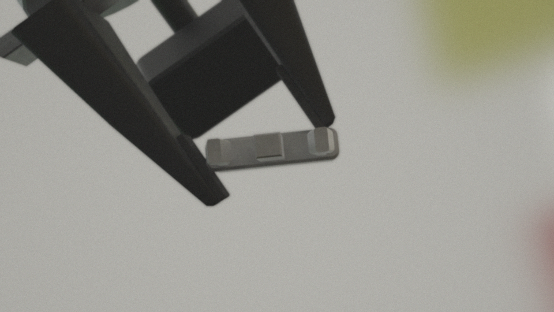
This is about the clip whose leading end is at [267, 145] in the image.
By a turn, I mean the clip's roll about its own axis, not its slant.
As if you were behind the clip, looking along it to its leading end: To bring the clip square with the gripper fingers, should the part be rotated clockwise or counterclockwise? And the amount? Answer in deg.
Clockwise, 29°
